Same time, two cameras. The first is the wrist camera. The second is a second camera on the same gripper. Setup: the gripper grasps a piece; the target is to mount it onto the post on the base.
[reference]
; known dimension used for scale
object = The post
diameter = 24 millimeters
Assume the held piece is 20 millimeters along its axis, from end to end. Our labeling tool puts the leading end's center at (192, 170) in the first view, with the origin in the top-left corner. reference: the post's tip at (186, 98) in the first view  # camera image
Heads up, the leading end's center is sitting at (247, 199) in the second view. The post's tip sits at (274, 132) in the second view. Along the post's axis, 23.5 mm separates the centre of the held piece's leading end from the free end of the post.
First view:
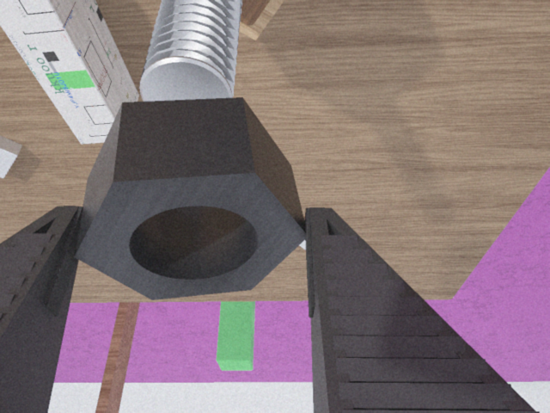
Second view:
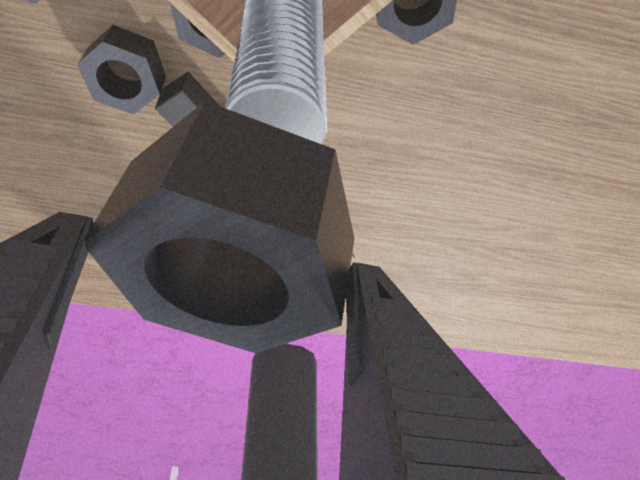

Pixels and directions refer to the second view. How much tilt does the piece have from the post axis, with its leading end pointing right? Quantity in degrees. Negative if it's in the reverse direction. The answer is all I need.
9.1

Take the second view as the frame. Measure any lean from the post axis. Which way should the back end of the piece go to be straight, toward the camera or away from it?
Toward the camera, by 3.5°.

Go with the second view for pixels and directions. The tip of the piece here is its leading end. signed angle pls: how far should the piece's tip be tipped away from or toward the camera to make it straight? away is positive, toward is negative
+3.5°

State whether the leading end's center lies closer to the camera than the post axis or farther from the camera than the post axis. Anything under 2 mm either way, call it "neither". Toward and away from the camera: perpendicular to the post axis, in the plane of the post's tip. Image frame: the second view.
neither

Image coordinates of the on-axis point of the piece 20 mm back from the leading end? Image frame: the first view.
(195, 244)

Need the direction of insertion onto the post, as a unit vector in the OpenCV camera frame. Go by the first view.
[0.01, -0.82, 0.57]

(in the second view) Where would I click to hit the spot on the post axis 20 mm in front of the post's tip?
(269, 192)

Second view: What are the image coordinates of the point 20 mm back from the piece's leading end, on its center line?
(217, 284)

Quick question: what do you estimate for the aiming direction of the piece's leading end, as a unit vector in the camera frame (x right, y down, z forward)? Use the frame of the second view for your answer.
[0.15, -0.75, 0.64]

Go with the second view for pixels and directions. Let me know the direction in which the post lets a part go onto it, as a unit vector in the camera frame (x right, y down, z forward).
[-0.01, -0.74, 0.68]

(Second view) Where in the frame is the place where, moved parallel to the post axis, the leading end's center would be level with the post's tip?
(256, 127)

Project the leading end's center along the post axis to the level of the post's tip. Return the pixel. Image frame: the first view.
(203, 98)

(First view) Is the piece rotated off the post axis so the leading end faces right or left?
left

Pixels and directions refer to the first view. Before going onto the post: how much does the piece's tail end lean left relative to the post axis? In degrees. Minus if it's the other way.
-7.2
